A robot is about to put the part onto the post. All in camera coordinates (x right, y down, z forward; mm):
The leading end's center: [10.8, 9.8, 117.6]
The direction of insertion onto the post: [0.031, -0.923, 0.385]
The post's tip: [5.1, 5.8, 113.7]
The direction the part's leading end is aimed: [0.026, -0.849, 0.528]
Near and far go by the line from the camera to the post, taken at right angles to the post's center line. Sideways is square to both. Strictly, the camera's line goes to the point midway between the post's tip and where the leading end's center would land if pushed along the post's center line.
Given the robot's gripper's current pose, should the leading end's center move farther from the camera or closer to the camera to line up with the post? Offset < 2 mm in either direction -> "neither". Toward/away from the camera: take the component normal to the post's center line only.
closer
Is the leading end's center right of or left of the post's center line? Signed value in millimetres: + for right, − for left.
5.4
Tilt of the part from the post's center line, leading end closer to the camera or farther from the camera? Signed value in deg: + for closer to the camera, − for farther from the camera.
-9.2
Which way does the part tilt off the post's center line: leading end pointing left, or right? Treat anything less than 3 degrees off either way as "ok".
ok
